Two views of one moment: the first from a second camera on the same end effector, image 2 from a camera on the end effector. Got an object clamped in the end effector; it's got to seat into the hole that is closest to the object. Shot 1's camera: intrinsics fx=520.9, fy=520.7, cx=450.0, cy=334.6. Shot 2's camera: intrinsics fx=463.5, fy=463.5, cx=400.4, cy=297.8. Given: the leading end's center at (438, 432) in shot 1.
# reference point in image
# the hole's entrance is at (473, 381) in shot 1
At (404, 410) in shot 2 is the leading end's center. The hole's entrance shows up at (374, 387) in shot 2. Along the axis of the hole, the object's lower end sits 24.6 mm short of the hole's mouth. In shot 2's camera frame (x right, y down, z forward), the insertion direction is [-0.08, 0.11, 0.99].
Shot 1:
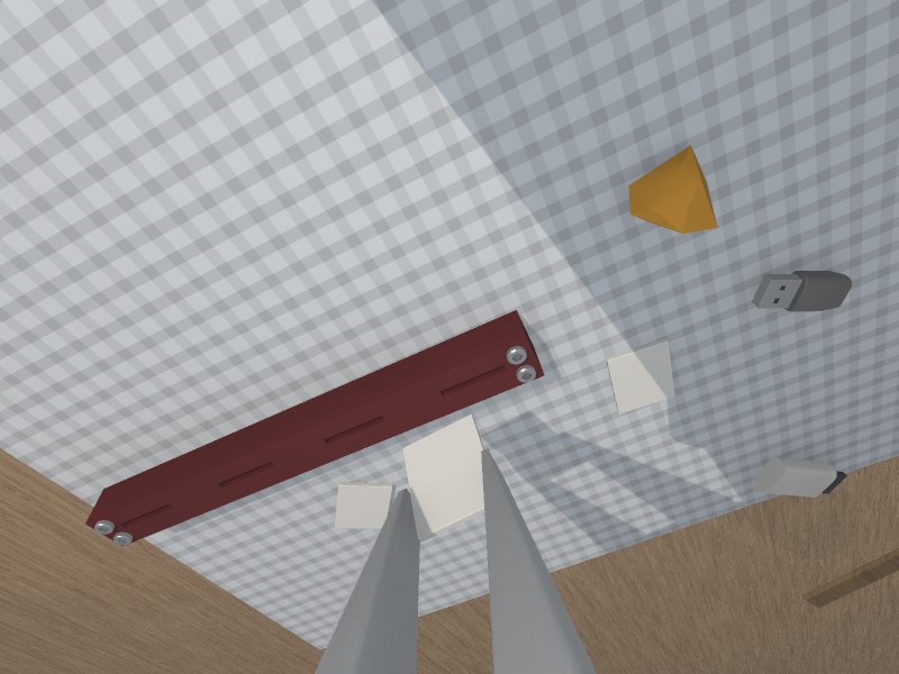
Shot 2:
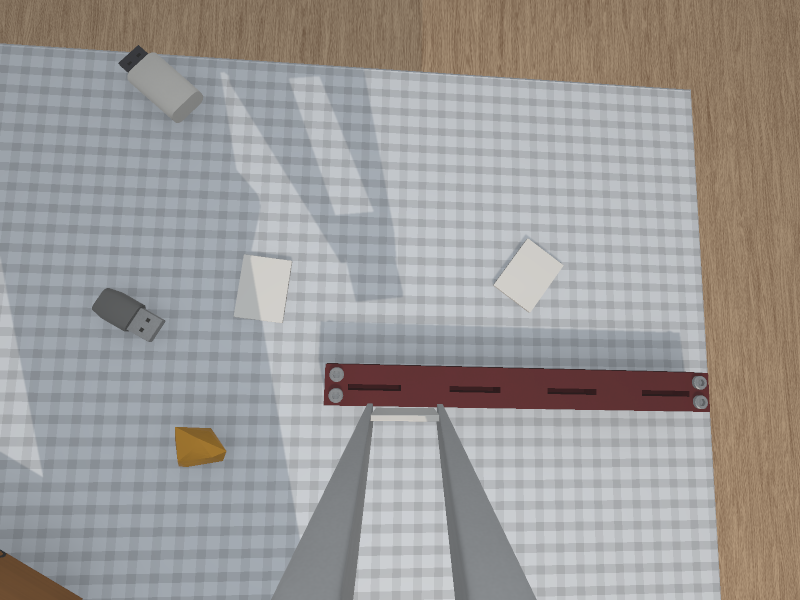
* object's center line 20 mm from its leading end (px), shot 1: (450, 484)
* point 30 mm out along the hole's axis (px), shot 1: (485, 446)
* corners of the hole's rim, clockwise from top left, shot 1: (439, 391), (504, 364), (507, 370), (443, 396)
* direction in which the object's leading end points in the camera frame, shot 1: [-0.20, -0.58, 0.79]
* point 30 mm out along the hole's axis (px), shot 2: (376, 393)
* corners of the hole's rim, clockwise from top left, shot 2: (348, 383), (400, 385), (400, 391), (347, 390)
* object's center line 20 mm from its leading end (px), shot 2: (404, 414)
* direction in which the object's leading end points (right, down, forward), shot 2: [0.01, 0.16, 0.99]
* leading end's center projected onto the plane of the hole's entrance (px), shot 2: (400, 403)
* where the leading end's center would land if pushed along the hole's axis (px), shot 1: (432, 380)

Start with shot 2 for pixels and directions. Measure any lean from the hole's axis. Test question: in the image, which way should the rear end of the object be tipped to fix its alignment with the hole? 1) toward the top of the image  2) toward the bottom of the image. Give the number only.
2

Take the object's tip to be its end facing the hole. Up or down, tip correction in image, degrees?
Up 2°

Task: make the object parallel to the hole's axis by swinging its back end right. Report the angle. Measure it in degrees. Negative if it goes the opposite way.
5

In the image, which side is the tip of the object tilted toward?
Right

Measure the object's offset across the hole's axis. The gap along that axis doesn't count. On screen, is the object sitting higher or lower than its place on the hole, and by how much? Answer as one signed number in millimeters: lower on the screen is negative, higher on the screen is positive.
-7.6 mm

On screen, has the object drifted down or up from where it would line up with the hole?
Down
